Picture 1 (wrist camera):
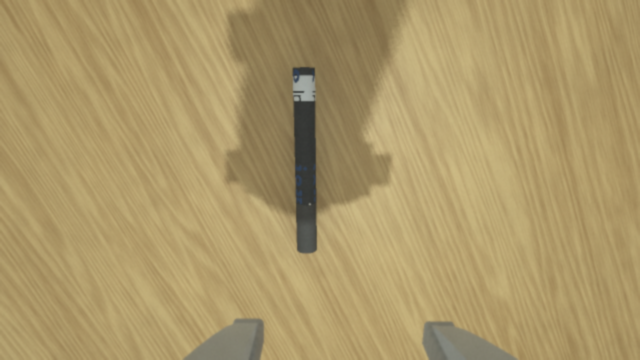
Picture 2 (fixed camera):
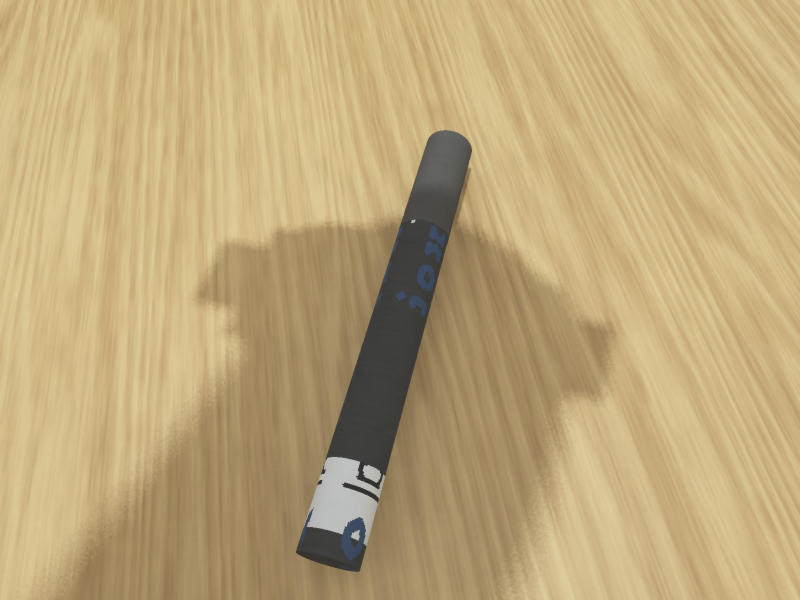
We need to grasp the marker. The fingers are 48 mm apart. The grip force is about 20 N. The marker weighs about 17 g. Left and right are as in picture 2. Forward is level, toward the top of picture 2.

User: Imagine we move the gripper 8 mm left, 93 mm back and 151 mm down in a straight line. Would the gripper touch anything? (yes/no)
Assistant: no
